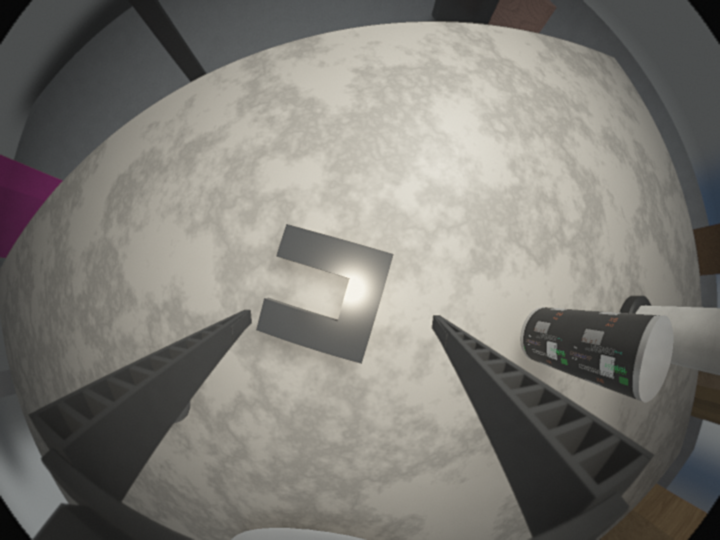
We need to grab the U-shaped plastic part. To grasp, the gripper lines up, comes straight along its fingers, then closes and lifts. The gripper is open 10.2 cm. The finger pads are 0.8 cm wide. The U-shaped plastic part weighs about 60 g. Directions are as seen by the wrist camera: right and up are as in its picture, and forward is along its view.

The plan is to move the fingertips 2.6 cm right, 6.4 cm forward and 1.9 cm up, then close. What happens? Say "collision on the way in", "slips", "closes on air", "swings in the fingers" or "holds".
holds
